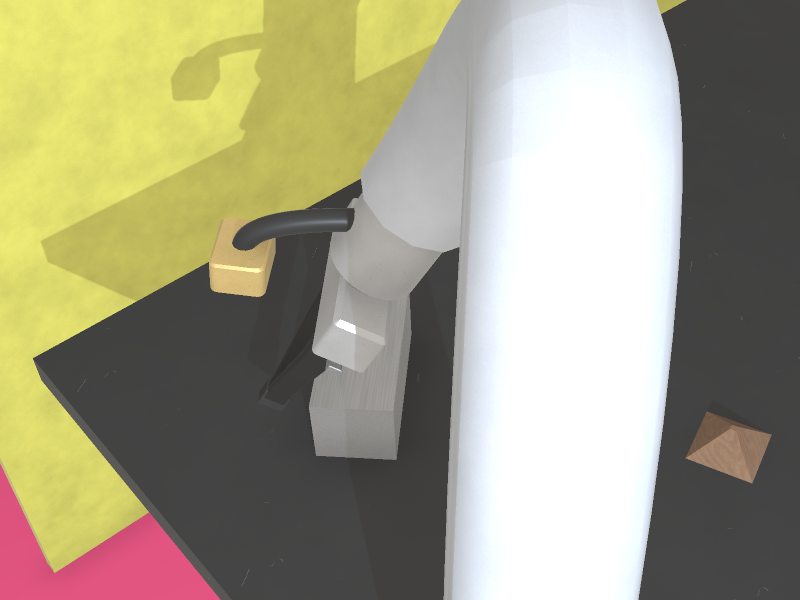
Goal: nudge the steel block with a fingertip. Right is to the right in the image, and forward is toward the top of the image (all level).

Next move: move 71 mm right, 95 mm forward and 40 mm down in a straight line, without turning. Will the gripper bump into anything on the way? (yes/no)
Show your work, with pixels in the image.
Path of the gripper's tip: [270, 401] to [378, 337]
Height above the table: 34 mm to -7 mm
After 16 mm, a finger hits the steel block at [314, 381].
Answer: yes
